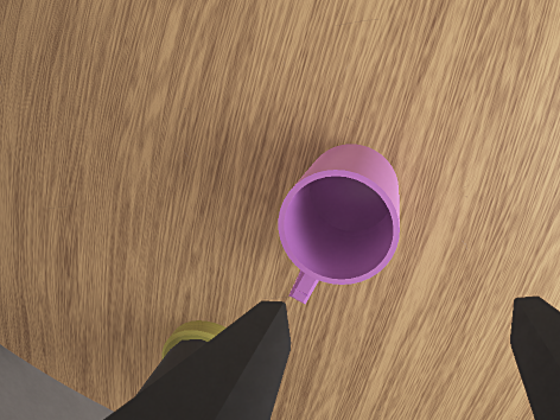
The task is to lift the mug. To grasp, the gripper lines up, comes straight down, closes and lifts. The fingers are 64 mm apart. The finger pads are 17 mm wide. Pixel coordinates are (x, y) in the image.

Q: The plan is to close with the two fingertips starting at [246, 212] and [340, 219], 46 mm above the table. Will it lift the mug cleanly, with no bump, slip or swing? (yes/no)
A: yes
